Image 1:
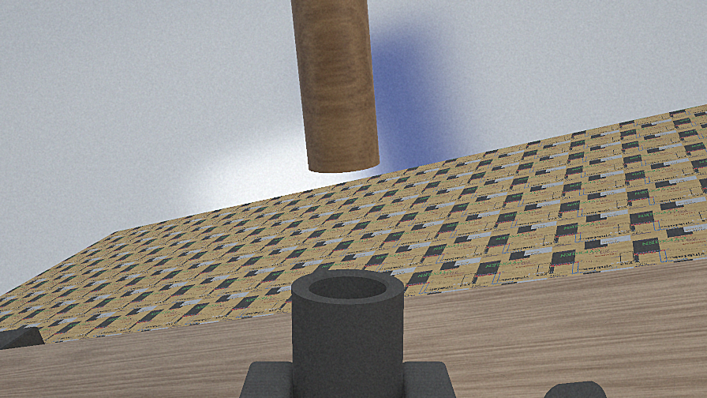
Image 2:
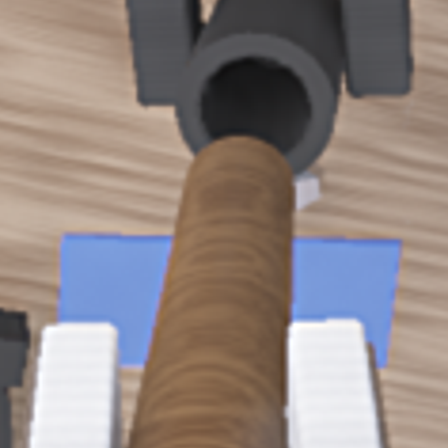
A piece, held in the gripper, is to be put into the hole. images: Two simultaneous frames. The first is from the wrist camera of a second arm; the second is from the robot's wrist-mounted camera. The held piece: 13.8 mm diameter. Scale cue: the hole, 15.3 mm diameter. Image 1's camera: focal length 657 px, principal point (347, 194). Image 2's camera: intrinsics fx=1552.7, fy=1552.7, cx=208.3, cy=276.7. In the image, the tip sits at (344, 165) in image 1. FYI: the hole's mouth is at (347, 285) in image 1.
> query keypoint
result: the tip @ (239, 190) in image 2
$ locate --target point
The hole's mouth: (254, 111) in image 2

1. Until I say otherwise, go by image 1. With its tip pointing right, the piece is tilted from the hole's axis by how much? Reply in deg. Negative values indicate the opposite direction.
5

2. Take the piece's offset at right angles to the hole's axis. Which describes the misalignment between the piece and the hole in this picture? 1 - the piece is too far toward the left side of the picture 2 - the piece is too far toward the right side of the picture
1

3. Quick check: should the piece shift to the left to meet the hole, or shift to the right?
It should shift to the right.

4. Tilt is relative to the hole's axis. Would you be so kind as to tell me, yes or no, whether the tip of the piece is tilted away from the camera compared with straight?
Yes

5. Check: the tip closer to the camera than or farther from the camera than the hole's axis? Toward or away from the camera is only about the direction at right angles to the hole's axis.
Farther
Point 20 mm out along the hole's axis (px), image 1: (347, 184)
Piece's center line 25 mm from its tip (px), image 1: (331, 31)
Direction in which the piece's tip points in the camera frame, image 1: [0.09, 0.97, 0.24]
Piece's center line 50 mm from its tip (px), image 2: (218, 370)
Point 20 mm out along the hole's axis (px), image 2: (236, 168)
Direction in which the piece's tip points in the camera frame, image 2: [0.06, -0.39, 0.92]
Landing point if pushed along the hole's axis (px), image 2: (260, 121)
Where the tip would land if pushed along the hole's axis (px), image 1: (344, 282)

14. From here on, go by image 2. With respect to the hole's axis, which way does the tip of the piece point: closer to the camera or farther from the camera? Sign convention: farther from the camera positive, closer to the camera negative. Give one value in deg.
5

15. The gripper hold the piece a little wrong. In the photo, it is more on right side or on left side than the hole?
Right side
